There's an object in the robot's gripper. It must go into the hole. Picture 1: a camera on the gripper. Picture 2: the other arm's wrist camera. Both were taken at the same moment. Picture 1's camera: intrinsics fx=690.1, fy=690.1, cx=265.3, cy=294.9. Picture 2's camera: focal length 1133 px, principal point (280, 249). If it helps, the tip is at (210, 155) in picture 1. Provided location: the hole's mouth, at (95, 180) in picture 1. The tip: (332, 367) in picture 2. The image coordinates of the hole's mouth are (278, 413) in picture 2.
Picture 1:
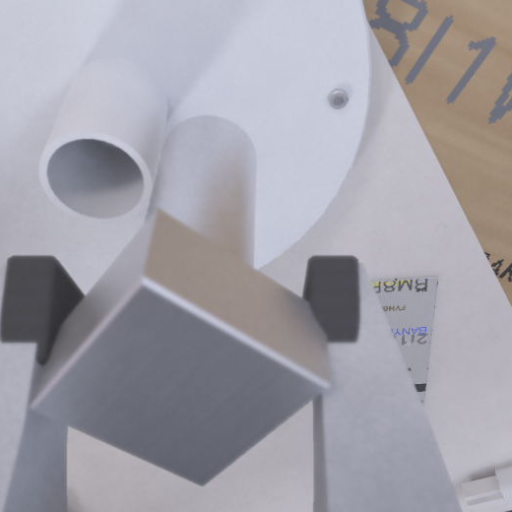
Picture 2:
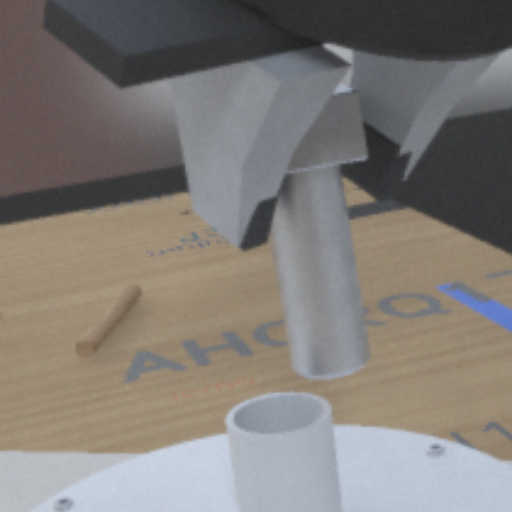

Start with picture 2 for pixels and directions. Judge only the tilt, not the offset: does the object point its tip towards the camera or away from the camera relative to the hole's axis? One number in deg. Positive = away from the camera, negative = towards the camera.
-3
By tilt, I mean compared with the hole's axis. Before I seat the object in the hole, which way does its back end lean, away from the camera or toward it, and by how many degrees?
Away from the camera, by 3 degrees.
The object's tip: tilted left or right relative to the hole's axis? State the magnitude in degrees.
right, 3 degrees
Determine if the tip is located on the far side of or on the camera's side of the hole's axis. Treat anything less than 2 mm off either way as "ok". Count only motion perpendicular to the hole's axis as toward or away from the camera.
far side
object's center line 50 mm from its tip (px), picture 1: (186, 328)
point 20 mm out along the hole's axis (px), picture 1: (76, 243)
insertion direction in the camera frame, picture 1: [0.00, -0.70, 0.72]
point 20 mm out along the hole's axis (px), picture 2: (267, 326)
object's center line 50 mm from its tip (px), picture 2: (296, 155)
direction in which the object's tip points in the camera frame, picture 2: [0.17, 0.96, 0.22]
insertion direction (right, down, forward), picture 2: [0.11, 0.96, 0.27]
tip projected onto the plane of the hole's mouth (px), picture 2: (332, 370)
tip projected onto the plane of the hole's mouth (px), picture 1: (210, 153)
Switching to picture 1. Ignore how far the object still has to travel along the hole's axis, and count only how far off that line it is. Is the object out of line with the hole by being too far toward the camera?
Yes
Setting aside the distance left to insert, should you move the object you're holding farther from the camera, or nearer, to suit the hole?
Farther
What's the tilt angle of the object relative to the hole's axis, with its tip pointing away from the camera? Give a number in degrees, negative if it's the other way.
4
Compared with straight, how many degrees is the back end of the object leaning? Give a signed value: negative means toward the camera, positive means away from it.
-4°
